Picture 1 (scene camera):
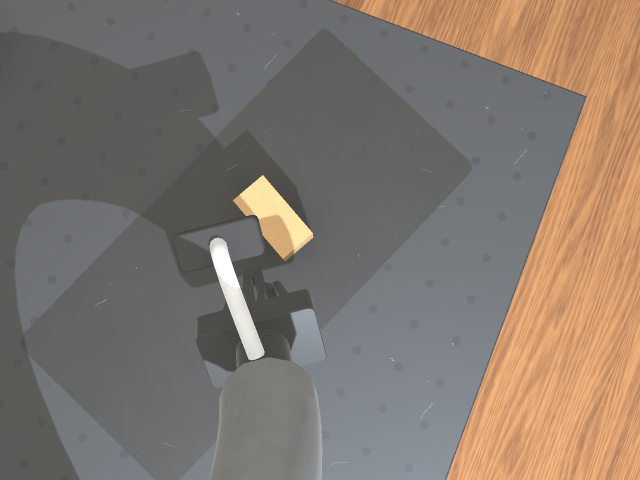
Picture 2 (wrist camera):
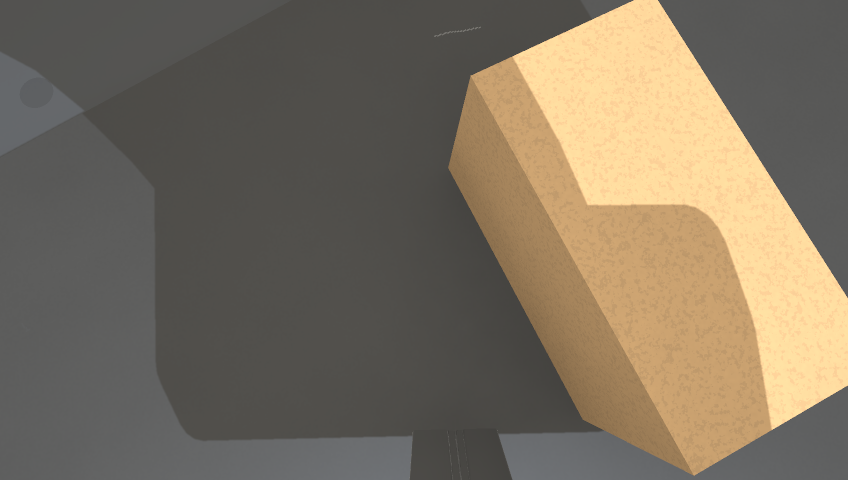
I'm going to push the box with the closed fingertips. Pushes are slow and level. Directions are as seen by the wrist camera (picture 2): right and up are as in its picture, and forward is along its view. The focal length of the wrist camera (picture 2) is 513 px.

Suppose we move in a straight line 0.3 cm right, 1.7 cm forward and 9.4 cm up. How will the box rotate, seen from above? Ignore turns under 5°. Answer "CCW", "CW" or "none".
CW
